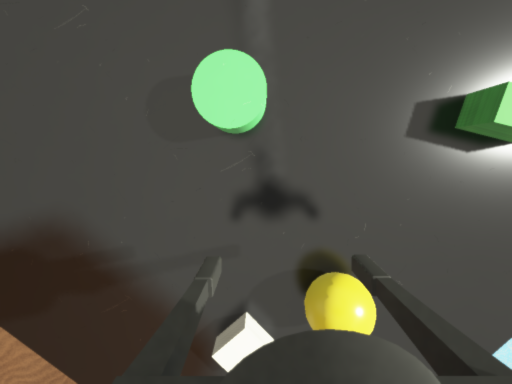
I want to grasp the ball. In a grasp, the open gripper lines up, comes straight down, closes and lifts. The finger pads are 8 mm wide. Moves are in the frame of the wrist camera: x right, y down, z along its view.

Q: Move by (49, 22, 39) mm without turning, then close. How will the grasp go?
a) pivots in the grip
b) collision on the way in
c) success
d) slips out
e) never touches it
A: d

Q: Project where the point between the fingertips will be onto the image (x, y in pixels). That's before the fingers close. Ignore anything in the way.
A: (341, 278)

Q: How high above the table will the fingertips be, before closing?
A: 32 mm

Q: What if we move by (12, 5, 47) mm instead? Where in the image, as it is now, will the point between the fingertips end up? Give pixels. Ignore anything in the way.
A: (293, 253)

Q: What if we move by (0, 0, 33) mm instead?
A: (280, 251)

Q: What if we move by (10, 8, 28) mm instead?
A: (294, 263)

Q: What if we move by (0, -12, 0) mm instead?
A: (286, 245)

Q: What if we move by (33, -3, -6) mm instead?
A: (340, 261)

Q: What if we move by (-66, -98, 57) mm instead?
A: (201, 130)

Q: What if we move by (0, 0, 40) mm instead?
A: (280, 249)
